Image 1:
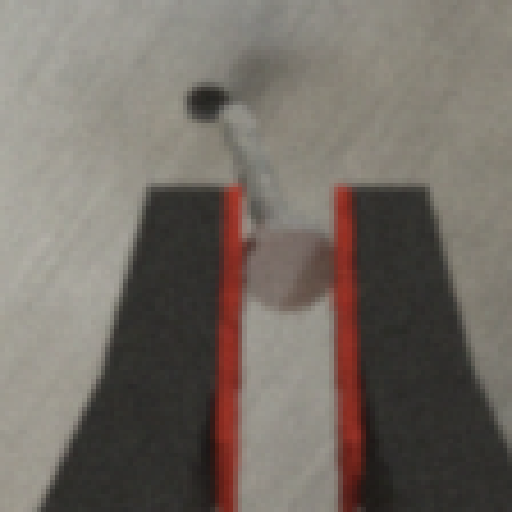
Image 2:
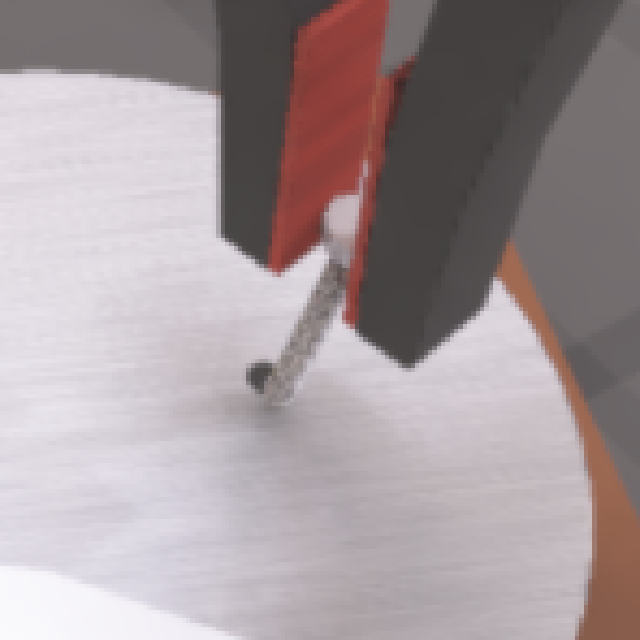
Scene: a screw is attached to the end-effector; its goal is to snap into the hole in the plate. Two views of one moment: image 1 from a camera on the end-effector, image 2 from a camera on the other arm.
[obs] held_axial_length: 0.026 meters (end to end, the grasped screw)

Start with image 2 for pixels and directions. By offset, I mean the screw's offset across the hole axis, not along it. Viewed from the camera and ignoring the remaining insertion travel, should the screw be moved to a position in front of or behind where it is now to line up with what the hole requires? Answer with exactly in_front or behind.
behind

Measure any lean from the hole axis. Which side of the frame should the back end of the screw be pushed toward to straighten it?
Left

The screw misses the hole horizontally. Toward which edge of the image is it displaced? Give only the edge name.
right

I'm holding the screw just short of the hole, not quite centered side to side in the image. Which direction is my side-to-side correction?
Leftward.

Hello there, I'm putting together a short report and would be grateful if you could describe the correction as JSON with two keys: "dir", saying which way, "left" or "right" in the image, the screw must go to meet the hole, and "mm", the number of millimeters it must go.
{"dir": "left", "mm": 1.4}
